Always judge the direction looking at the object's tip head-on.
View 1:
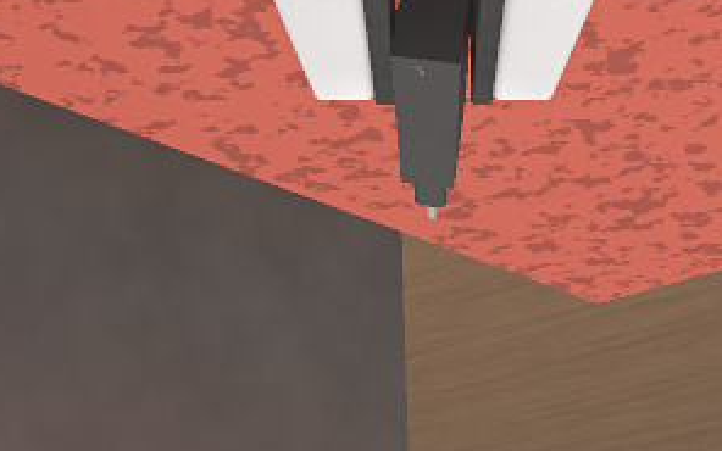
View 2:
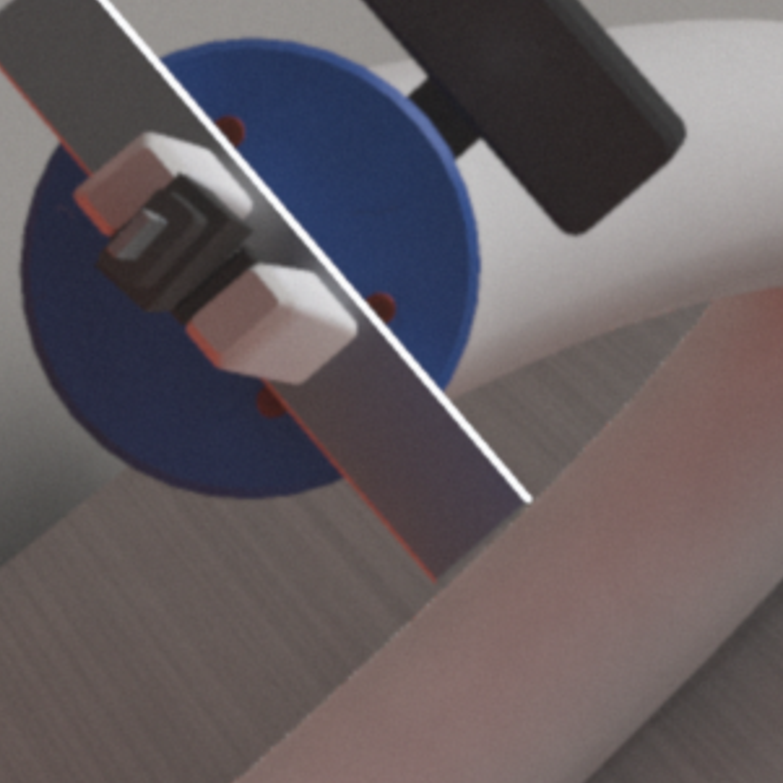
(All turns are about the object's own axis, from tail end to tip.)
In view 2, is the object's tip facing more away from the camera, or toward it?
toward

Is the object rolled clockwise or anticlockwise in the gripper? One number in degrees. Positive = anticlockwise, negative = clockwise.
7

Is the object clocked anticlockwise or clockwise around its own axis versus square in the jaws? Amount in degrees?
anticlockwise, 7°

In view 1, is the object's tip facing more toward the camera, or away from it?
away
